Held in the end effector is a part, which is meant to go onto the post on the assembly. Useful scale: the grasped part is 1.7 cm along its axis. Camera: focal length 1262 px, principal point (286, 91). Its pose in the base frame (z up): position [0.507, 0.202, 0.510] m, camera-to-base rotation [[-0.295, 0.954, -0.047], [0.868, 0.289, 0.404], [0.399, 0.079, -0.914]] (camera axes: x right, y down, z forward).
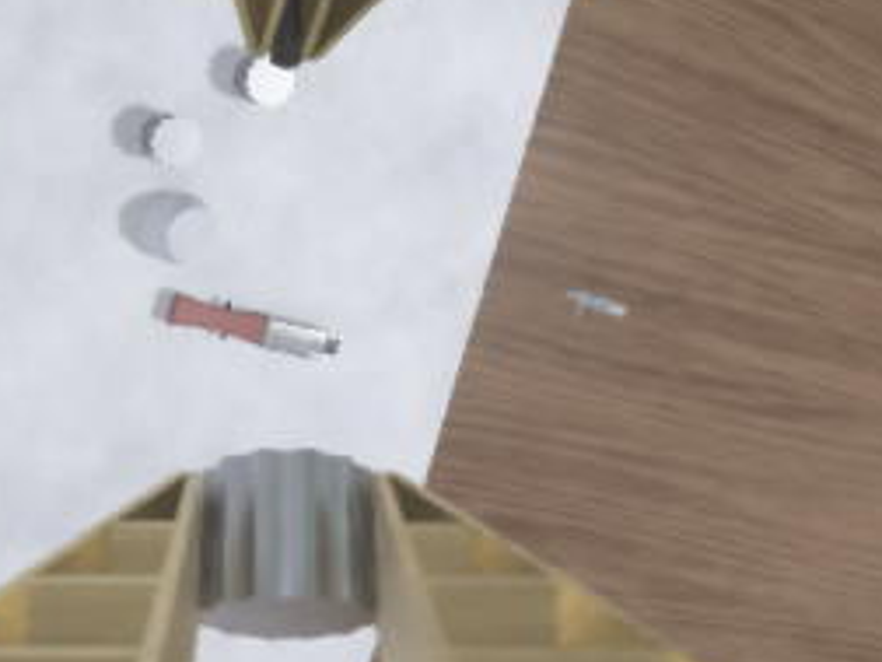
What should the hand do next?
It's lined up and straight, so guide it straight on.
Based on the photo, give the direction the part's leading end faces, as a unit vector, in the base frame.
[-0.80, 0.00, -0.60]
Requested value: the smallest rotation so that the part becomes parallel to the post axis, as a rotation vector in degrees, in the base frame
[0, 0, 0]
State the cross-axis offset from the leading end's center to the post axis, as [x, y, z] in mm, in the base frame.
[0.1, 0.1, -0.1]
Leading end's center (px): (287, 477)
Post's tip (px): (286, 59)
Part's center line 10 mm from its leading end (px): (287, 558)
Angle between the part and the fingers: 54°
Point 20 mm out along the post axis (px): (286, 166)
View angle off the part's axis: 71°
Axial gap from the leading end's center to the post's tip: 66.9 mm
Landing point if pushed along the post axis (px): (286, 59)
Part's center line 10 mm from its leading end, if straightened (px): (287, 558)
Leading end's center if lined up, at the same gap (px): (287, 478)
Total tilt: 0°
